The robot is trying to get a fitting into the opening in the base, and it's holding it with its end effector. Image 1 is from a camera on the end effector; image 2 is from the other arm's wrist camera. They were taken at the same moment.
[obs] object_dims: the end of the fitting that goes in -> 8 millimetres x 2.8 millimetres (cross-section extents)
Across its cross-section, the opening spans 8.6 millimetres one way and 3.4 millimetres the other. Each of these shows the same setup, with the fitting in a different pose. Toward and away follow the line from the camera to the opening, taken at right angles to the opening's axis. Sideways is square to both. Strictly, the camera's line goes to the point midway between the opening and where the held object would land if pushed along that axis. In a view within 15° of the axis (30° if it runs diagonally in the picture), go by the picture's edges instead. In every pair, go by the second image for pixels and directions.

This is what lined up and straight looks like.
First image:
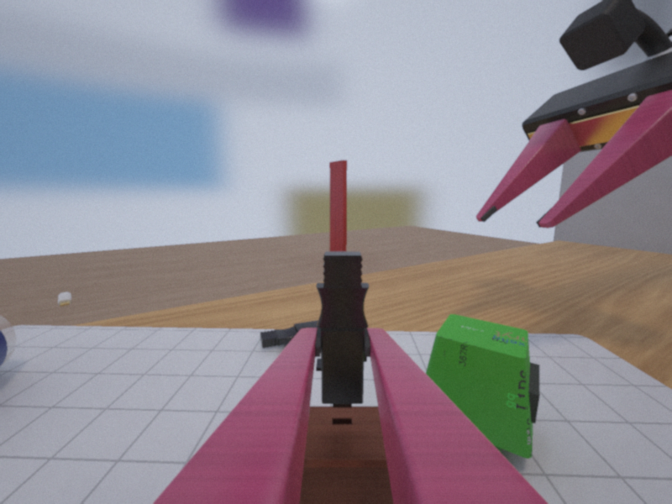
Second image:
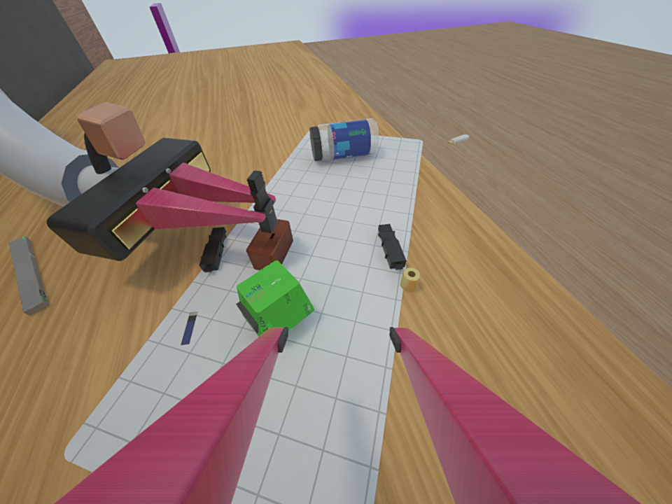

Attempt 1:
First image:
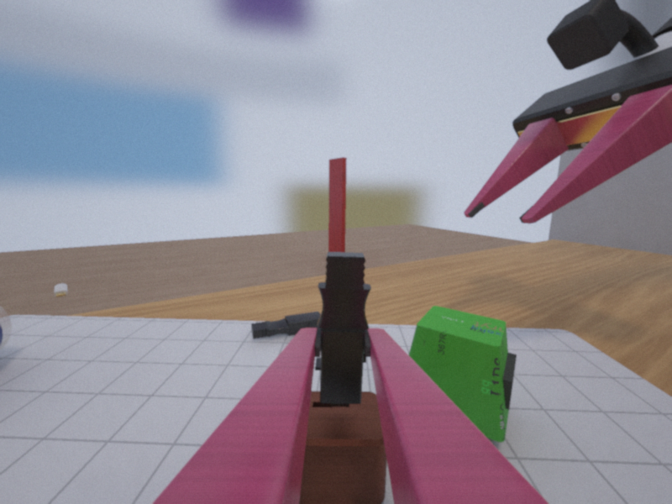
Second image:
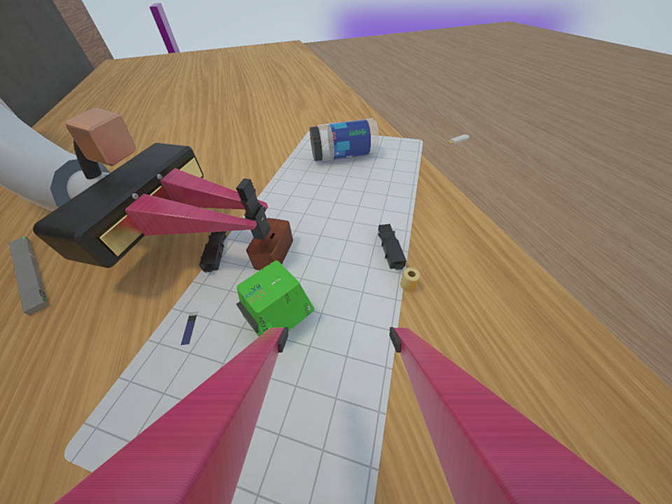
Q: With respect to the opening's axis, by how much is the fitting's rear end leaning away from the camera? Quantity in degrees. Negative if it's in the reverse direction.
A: -0.5

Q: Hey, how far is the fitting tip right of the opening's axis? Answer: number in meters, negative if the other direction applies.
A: -0.0090

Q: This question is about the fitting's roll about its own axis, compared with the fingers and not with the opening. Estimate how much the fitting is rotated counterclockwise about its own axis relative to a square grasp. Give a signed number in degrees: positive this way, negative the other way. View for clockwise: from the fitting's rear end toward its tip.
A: 0.0

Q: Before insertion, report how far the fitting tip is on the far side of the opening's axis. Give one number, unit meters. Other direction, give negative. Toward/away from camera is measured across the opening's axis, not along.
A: -0.0031

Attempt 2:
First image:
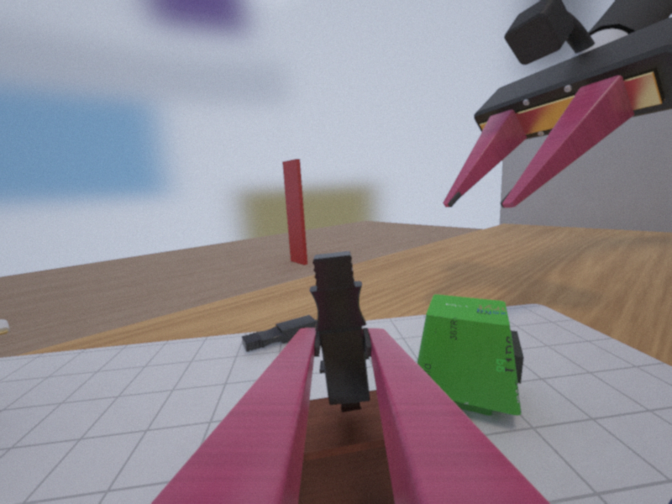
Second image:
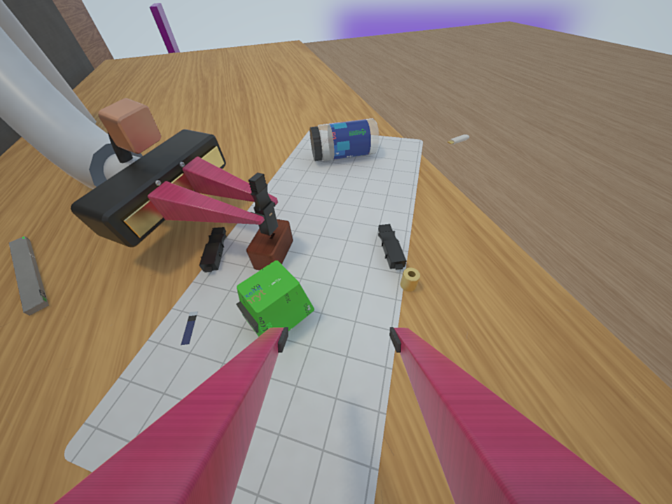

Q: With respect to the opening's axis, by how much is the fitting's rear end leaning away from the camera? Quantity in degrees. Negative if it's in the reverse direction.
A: 3.1

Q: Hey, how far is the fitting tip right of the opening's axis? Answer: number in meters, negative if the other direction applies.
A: -0.0011

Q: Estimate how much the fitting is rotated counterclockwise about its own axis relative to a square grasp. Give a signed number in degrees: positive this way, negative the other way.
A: 0.1

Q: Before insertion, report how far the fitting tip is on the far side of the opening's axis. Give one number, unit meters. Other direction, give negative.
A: 0.0012

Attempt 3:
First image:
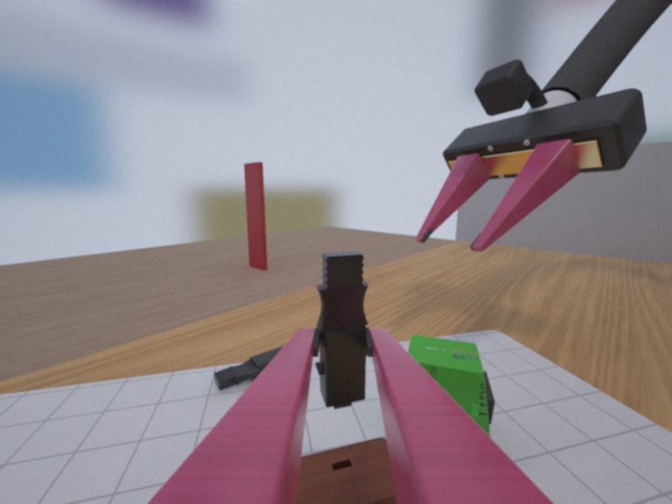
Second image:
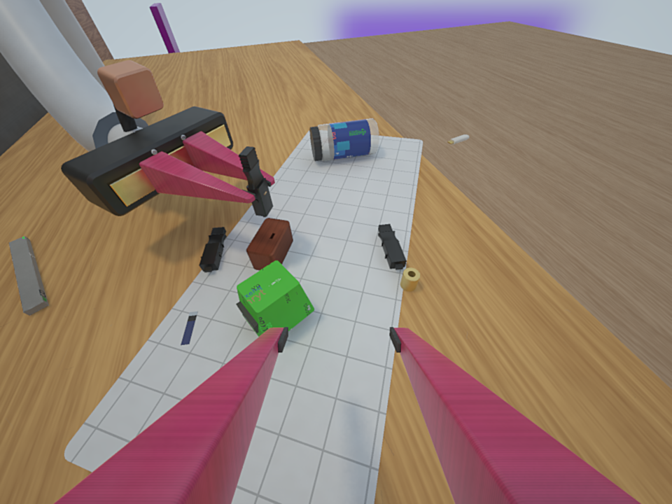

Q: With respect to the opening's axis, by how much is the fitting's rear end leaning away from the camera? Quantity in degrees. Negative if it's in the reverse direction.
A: 0.0

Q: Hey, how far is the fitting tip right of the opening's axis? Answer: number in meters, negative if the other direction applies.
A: -0.0001

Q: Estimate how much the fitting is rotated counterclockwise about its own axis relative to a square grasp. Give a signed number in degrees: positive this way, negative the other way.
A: 16.1

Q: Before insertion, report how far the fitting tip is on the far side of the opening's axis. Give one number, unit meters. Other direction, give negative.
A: -0.0001
